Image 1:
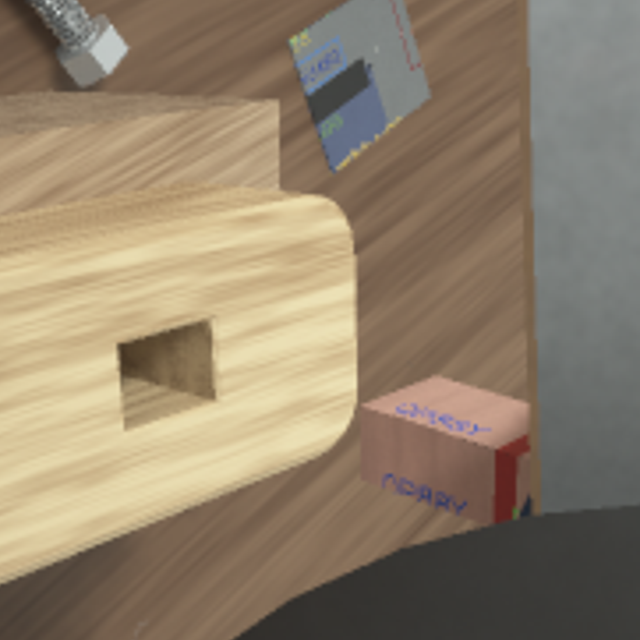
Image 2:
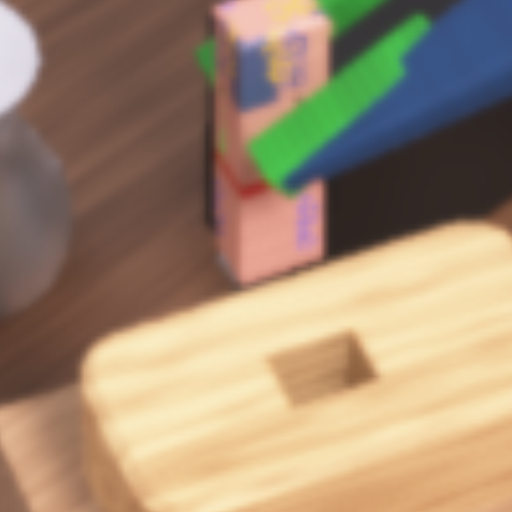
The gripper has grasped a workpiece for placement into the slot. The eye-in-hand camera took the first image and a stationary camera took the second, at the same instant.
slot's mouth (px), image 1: (171, 374)
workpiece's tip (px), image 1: (393, 425)
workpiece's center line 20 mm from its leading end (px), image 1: (523, 467)
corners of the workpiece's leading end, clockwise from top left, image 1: (360, 408), (426, 382), (425, 440), (360, 469)
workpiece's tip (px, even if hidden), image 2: (269, 253)
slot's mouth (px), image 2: (321, 365)
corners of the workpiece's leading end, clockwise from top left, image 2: (223, 248), (293, 224), (314, 258), (244, 283)
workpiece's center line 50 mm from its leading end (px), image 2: (271, 30)
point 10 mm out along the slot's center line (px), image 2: (324, 330)
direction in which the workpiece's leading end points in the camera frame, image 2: [0.00, 0.59, 0.81]
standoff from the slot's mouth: 32 mm
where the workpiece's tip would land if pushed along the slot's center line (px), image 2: (262, 367)
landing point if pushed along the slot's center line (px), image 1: (224, 381)

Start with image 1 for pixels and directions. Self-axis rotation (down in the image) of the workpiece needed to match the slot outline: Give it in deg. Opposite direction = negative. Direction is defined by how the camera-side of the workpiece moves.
-1.3

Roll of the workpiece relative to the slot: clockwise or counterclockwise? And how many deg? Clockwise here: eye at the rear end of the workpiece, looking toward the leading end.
counterclockwise, 1.3 degrees

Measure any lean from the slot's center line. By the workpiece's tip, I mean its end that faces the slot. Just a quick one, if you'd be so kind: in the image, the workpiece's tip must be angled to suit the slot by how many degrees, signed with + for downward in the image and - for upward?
+3.1°

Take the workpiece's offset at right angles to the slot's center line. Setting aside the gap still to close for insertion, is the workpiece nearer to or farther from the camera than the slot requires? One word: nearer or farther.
farther

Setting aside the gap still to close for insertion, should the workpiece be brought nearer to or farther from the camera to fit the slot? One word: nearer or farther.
nearer

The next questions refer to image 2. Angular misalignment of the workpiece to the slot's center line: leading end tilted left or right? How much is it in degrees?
right, 1.7 degrees

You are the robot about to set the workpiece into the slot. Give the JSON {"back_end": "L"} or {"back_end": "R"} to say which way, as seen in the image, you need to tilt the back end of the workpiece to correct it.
{"back_end": "R"}

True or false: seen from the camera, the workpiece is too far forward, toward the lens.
True
